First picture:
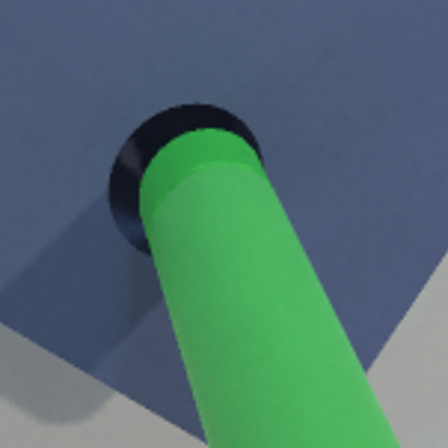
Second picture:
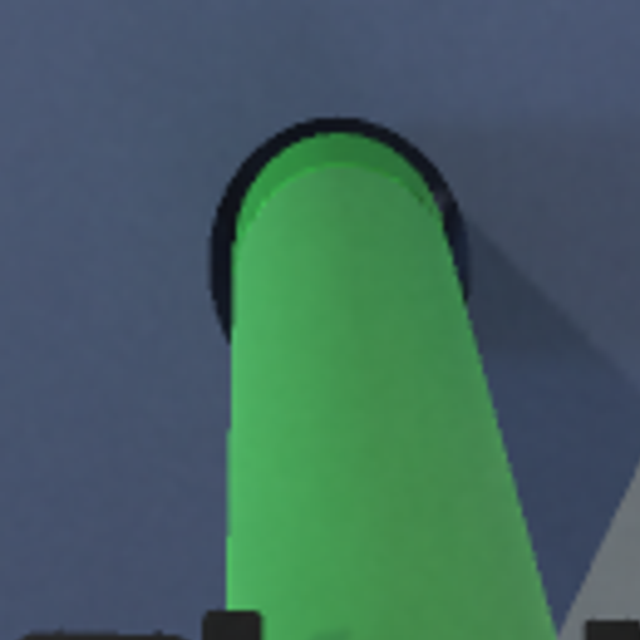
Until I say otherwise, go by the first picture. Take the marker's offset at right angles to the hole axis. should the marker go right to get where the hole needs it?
no
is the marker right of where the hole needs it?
yes
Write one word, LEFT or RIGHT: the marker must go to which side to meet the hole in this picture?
LEFT
